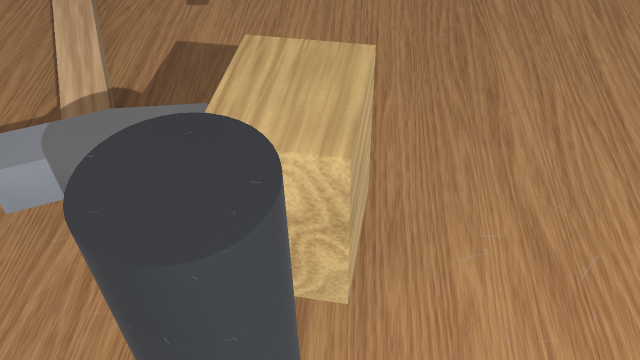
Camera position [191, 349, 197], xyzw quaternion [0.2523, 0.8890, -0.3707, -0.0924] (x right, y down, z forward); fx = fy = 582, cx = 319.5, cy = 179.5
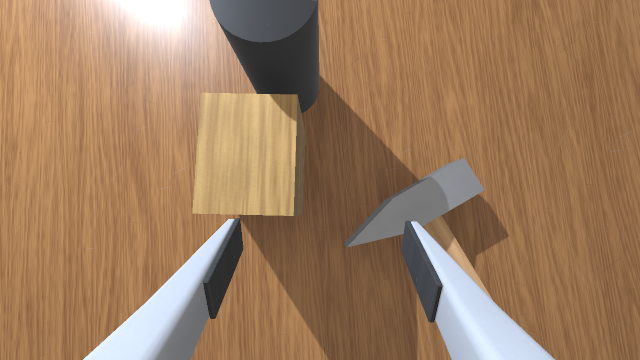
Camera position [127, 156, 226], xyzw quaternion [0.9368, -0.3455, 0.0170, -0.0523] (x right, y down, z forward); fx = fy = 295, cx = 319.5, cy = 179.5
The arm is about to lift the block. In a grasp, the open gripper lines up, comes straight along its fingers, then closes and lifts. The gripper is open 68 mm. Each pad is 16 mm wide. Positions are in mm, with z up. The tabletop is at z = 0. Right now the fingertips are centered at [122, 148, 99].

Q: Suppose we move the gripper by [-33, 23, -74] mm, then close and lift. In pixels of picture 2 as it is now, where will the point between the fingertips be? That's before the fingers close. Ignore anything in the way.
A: [262, 231]

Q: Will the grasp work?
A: No.

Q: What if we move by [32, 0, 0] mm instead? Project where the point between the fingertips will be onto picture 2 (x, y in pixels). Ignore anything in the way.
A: [379, 185]

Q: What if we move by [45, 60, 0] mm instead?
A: [311, 66]

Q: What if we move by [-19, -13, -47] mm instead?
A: [311, 267]

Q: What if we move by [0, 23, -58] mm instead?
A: [297, 198]

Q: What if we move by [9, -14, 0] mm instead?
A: [360, 246]

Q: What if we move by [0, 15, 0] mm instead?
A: [300, 208]

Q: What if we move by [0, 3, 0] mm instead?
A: [317, 230]

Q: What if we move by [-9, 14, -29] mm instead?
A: [292, 220]
